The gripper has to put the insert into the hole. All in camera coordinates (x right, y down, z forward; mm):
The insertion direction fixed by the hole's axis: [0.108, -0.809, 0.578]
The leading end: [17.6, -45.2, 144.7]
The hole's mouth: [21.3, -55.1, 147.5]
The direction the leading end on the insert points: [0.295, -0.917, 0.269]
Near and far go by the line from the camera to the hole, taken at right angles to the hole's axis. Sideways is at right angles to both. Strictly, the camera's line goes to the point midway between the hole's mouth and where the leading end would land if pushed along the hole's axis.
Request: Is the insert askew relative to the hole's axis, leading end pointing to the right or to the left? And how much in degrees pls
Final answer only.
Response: right, 12°
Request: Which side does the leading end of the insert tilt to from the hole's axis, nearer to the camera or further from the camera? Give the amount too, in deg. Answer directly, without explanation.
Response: nearer, 18°
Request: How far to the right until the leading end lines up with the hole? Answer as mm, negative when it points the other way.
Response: +2.9
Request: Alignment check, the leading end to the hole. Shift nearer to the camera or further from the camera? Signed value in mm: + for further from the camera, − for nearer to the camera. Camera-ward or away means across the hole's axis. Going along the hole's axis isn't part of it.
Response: -3.3
